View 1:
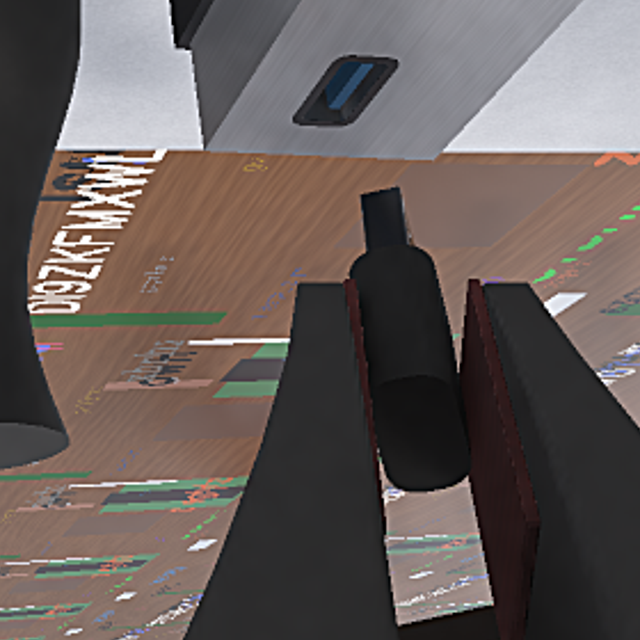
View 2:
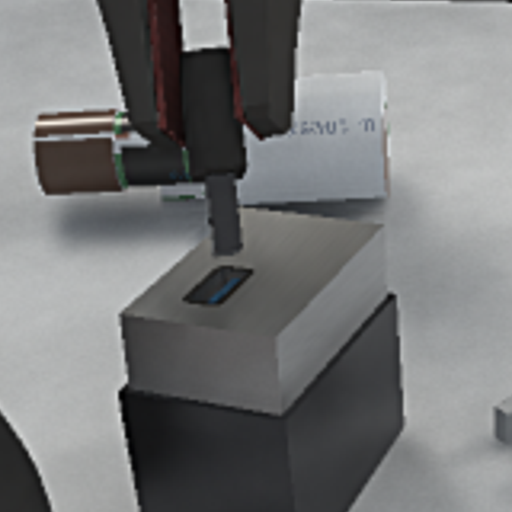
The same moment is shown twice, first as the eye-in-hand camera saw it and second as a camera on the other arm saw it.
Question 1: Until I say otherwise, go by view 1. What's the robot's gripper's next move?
Tilt the gripped USB plug's rear end 28.1 degrees away from the camera, pivoting on its tip. Twist it 31.8 degrees clockwise, as seen from its rear end. Shift the gripped USB plug 2 mm left and 13 mm towards the camera. Then push it straight in.
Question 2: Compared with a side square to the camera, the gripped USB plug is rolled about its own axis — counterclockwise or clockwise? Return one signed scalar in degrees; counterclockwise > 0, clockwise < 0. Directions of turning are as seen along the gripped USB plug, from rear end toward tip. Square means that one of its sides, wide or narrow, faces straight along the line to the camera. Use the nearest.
5.3
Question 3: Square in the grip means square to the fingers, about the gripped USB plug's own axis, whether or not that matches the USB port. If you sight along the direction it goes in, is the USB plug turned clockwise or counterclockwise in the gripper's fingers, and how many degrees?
Counterclockwise, 15.1 degrees
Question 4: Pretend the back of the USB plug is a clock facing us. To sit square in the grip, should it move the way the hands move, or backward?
It should move the way the hands move, 15.1°.
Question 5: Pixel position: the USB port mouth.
(344, 92)
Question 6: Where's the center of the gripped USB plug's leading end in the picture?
(390, 230)
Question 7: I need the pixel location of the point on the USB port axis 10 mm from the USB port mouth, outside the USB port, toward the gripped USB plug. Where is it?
(359, 175)
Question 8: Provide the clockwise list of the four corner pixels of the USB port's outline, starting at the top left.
(344, 60), (389, 63), (344, 121), (301, 119)
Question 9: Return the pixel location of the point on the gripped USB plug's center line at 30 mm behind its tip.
(418, 431)
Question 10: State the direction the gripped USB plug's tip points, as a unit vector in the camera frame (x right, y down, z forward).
[0.00, -0.57, 0.82]
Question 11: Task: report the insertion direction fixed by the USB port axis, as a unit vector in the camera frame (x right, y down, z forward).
[-0.12, -0.87, 0.47]
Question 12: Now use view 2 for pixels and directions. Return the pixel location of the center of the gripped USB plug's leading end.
(227, 253)
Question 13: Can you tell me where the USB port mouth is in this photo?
(218, 285)
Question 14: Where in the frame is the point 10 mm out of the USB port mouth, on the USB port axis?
(213, 230)
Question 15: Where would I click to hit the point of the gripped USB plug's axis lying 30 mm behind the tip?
(205, 61)
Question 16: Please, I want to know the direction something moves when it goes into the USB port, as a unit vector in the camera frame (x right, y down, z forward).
[0.07, 0.82, 0.56]
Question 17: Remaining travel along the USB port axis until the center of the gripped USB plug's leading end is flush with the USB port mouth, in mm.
11 mm
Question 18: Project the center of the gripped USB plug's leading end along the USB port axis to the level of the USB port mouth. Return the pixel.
(233, 317)
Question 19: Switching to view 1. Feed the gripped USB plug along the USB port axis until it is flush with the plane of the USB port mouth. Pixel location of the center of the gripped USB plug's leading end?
(373, 139)
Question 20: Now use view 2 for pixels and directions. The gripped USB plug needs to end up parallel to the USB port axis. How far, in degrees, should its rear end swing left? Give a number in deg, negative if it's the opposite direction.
-1.3
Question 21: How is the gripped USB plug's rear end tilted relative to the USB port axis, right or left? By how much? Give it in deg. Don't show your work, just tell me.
Left, 1.3 degrees
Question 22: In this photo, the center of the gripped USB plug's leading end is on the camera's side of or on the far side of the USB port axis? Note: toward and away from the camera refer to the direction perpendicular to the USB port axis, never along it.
Camera's side
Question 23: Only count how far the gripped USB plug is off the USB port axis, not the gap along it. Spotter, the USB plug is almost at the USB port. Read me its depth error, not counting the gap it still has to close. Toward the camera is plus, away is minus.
+13 mm
